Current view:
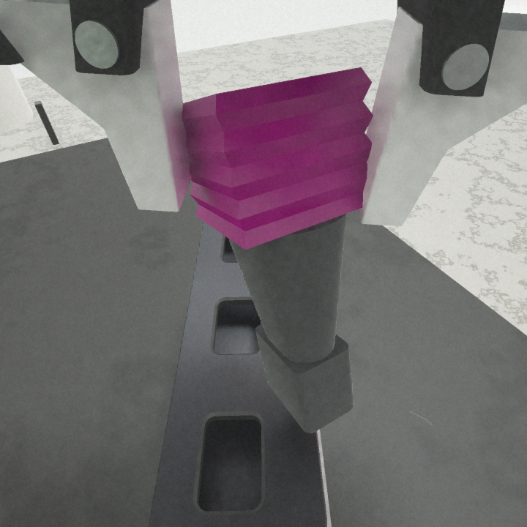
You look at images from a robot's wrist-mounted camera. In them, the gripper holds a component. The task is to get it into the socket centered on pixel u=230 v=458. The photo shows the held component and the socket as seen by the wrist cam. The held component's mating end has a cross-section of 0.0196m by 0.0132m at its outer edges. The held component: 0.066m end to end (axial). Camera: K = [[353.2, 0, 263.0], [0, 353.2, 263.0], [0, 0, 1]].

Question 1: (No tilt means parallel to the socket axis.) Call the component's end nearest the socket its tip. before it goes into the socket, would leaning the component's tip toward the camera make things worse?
yes
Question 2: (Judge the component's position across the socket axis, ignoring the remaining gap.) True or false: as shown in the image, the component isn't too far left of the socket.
True
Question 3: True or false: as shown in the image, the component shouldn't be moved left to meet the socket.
False
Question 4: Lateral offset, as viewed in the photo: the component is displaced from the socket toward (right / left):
Right
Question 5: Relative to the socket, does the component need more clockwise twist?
Yes.
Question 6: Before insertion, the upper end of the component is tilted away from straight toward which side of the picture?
Left
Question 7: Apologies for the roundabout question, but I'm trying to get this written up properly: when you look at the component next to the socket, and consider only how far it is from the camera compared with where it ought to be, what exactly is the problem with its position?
It's too far from the camera
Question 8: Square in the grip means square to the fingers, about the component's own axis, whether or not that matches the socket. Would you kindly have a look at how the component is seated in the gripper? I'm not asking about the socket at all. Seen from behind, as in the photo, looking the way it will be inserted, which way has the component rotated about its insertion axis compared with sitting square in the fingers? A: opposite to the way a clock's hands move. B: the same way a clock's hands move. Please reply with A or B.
A
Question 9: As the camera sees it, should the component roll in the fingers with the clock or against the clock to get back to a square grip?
with the clock
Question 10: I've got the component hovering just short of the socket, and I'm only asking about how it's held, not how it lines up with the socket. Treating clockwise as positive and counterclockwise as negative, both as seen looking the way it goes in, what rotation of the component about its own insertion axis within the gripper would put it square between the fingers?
29°
